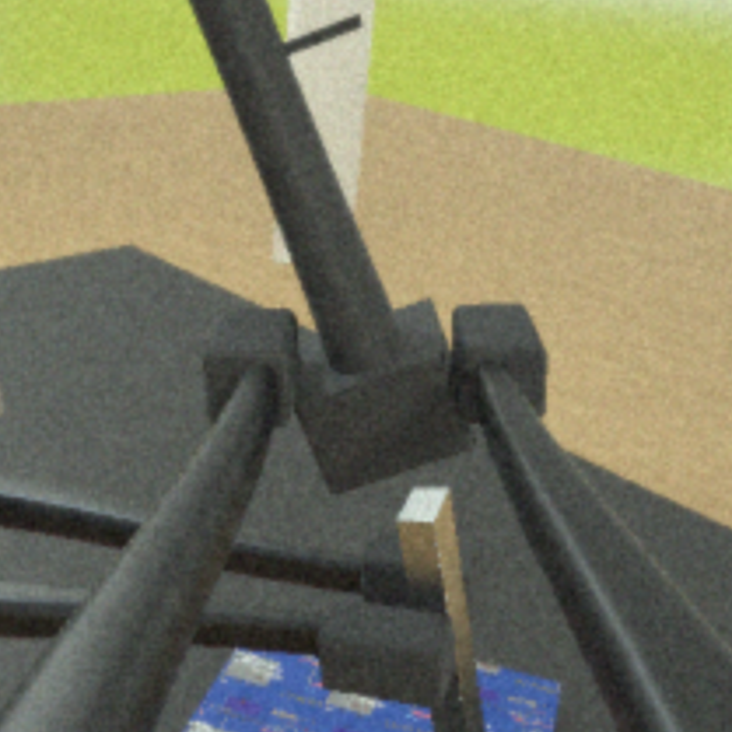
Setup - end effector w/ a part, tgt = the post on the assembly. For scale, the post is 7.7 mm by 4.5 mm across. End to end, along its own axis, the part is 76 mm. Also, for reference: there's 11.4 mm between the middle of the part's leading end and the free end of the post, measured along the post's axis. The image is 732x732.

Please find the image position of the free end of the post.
[423, 504]
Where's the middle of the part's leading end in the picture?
[400, 434]
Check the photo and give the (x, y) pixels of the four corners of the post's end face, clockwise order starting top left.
[414, 488], [449, 488], [433, 521], [396, 520]
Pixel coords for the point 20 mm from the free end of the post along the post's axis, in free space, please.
[398, 348]
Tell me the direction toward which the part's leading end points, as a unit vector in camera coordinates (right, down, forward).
[0.35, 0.88, 0.32]
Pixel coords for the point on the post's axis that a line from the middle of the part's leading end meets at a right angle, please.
[409, 417]
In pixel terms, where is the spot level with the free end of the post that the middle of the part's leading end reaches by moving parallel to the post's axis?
[415, 523]
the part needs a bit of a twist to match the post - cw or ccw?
cw
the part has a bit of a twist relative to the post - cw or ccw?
ccw
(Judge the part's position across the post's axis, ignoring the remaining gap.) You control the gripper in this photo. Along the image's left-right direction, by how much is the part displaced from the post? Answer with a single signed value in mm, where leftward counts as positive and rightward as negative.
+1 mm
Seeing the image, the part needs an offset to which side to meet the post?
The right
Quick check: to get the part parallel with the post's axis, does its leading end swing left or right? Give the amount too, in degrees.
Left, 11°
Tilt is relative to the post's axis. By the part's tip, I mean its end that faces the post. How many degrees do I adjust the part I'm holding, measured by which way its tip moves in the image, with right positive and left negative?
-11°
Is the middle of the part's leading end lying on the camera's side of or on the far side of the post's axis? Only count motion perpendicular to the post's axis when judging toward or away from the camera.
Camera's side
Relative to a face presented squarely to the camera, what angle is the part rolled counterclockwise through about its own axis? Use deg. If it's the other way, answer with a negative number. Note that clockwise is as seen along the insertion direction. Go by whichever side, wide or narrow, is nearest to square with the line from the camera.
-7
